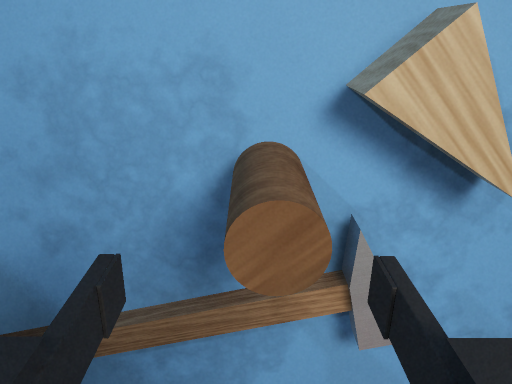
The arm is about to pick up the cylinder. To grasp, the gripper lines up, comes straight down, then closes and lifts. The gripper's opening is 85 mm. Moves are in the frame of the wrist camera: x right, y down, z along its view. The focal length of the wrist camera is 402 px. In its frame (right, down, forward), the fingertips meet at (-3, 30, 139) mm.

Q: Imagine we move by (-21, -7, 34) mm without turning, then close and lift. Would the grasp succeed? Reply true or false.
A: false

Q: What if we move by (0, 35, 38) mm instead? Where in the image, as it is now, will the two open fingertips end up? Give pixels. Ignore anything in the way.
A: (152, 339) and (345, 340)

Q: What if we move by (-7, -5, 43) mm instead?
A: (140, 246) and (328, 247)
